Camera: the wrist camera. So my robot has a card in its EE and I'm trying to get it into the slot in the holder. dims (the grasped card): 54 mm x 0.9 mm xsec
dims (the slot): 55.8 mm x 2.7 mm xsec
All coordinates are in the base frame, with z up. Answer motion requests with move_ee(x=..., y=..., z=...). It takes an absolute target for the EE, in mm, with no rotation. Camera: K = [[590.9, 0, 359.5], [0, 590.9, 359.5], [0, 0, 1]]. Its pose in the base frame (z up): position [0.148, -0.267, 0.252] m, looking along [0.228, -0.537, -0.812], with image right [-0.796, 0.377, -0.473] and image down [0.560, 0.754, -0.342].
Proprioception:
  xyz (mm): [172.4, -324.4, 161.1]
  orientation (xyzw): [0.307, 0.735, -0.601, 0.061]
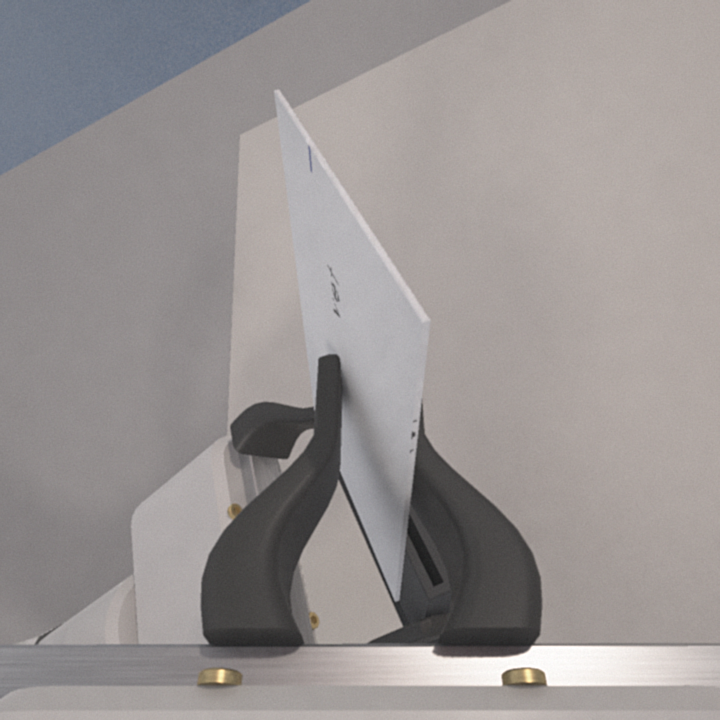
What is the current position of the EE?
[172.4, -324.4, 161.1]
